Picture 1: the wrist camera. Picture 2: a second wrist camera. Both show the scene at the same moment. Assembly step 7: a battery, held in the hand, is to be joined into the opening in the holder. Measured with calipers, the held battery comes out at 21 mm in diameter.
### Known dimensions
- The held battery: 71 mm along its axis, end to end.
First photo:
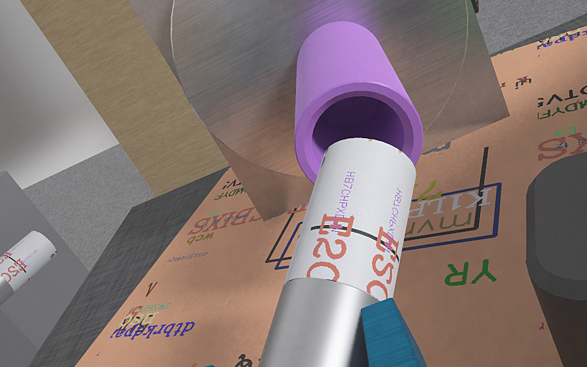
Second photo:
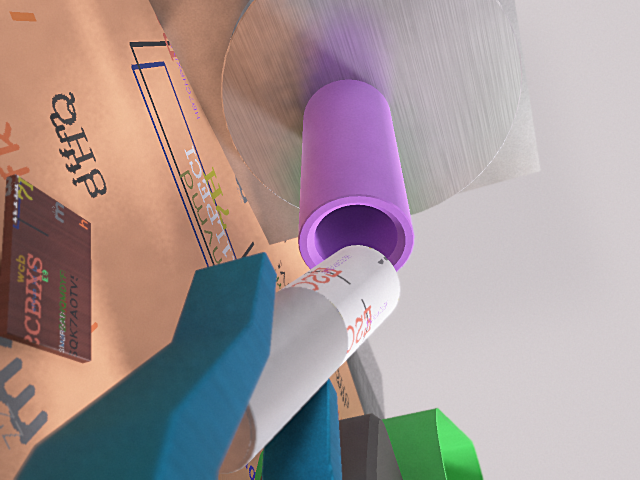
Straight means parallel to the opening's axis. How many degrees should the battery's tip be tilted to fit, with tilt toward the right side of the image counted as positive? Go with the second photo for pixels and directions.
-24°

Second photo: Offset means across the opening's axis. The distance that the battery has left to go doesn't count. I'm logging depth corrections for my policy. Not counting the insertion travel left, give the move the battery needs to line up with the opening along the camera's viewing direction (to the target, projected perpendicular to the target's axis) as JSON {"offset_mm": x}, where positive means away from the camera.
{"offset_mm": -1.0}

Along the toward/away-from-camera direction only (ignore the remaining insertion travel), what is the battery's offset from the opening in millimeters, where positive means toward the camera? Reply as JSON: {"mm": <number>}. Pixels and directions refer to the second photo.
{"mm": -1.0}

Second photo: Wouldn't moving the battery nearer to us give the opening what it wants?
Yes

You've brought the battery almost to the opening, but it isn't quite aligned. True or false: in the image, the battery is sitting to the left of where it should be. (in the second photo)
False

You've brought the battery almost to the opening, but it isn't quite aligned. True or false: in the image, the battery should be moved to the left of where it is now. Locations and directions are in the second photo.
True

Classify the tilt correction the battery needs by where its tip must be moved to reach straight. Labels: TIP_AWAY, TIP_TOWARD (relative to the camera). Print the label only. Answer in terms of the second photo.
TIP_TOWARD
